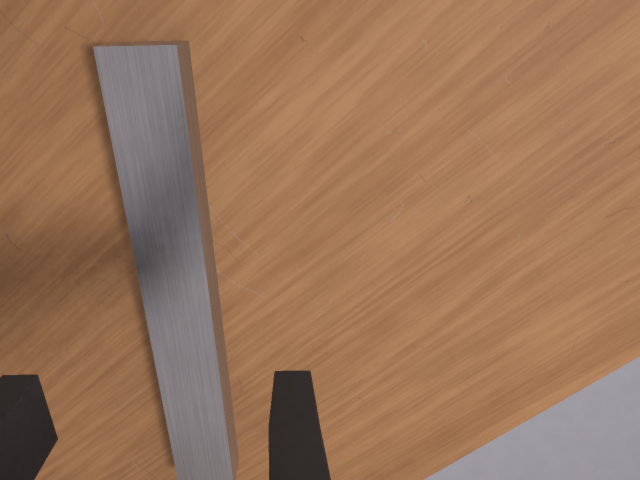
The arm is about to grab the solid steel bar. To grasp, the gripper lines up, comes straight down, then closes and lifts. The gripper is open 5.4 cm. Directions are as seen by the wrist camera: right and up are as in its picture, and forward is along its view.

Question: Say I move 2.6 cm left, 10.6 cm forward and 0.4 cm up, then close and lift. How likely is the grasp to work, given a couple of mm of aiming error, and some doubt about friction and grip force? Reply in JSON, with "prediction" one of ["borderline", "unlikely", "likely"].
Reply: {"prediction": "borderline"}

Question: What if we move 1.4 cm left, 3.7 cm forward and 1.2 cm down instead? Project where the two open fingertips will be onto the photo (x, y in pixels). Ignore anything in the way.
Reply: (66, 409) and (242, 407)

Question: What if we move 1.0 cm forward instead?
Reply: (68, 395) and (279, 392)

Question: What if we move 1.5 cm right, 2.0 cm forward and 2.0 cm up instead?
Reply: (140, 313) and (336, 310)

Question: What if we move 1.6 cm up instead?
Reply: (48, 341) and (276, 338)

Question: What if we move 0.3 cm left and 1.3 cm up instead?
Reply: (34, 354) and (262, 350)

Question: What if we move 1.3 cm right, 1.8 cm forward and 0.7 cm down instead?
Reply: (129, 411) and (328, 408)
